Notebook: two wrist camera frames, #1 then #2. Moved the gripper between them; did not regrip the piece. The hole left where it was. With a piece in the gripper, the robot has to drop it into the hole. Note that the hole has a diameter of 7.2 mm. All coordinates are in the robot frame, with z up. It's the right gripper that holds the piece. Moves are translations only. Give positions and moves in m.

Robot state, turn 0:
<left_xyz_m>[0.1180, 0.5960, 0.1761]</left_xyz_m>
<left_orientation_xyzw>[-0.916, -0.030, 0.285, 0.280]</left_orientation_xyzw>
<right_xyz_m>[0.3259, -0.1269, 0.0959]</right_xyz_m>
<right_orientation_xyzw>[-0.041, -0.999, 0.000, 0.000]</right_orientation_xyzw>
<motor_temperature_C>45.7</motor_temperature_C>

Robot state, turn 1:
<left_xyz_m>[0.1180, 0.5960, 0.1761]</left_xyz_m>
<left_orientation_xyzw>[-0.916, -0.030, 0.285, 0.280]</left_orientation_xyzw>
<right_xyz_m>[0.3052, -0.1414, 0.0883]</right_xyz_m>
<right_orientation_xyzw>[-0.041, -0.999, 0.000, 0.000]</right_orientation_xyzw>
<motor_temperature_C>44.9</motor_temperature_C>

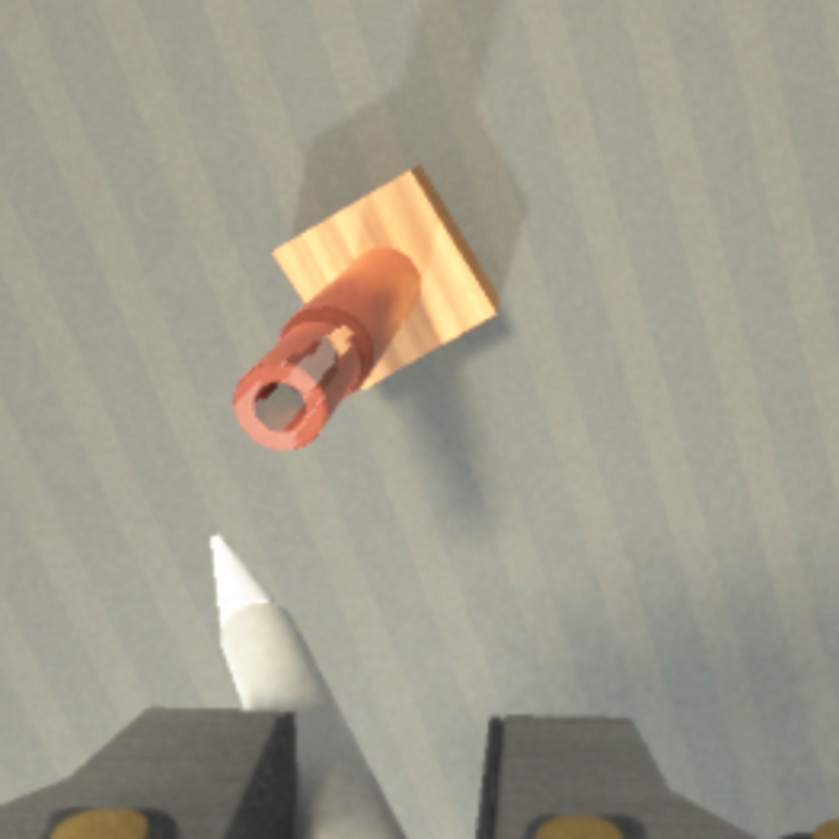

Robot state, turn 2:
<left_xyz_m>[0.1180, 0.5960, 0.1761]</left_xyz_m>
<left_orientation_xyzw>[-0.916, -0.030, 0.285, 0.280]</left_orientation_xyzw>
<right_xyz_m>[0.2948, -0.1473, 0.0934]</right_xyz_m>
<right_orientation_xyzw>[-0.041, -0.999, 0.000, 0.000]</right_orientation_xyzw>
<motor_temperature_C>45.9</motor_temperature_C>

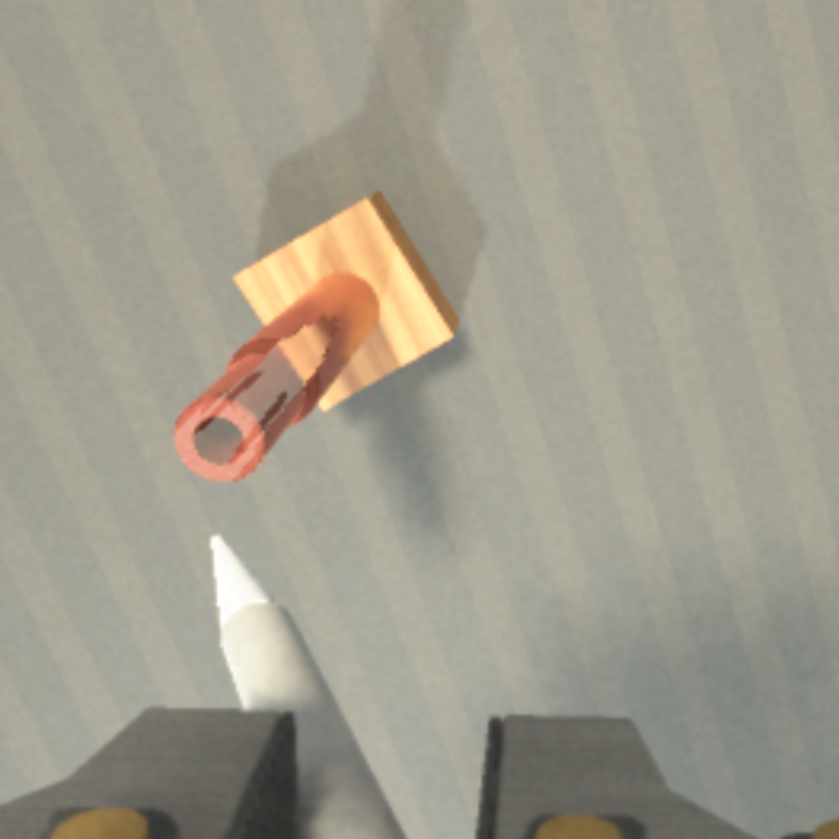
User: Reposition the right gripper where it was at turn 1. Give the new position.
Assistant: [0.3052, -0.1414, 0.0883]
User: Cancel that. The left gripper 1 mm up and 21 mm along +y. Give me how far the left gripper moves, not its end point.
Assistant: [0.0000, 0.0210, 0.0010]
